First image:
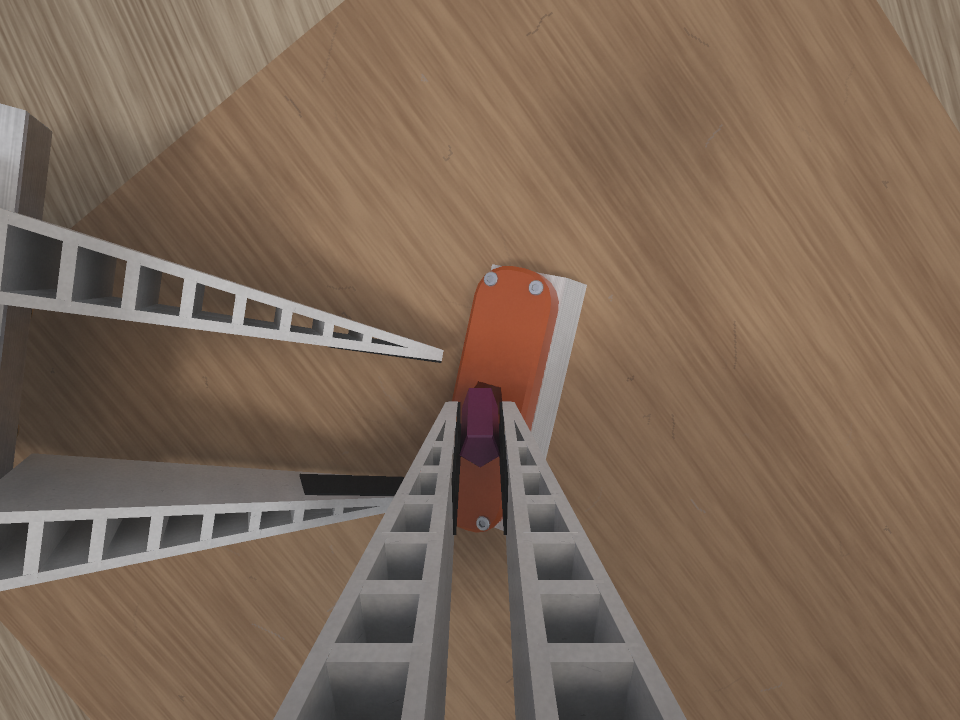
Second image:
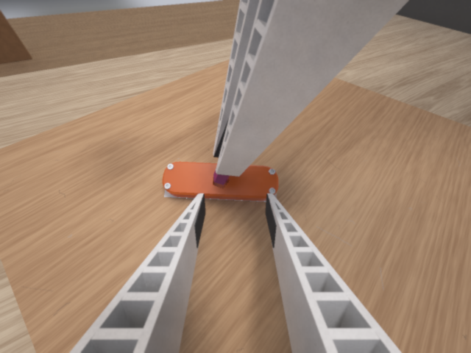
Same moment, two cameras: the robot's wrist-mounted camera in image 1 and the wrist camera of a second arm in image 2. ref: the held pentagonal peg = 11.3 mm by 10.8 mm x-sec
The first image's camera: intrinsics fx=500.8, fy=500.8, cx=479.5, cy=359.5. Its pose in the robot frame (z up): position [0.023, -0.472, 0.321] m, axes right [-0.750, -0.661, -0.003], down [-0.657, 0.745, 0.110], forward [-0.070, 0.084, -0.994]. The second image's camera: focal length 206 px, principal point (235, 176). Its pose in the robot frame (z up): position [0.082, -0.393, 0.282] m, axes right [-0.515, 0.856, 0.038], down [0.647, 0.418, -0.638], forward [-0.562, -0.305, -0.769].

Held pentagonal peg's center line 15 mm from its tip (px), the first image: (480, 425)
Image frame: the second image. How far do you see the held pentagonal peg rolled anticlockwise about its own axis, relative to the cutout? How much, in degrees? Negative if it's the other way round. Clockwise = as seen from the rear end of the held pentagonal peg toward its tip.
8
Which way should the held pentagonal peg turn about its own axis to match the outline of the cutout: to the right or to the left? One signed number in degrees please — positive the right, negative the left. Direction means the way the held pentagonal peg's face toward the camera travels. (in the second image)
-8
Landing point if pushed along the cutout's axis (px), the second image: (220, 180)
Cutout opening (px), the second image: (220, 179)
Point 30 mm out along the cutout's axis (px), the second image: (218, 166)
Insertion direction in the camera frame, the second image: [-0.02, 0.30, 0.95]
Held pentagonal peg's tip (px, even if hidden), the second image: (219, 179)
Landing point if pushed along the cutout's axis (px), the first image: (484, 399)
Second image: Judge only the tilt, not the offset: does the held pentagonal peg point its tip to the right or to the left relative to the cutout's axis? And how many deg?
24° left
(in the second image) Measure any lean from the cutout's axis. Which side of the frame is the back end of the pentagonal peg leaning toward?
Right
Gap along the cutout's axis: 3.6 mm
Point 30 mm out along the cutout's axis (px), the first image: (445, 412)
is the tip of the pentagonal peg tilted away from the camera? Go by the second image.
no
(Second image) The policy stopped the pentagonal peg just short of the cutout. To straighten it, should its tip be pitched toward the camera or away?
Its tip should be pitched away from the camera.
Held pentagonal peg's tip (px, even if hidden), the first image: (480, 400)
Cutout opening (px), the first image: (485, 401)
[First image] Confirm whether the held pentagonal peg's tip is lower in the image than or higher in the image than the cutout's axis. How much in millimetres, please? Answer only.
0.7 mm higher
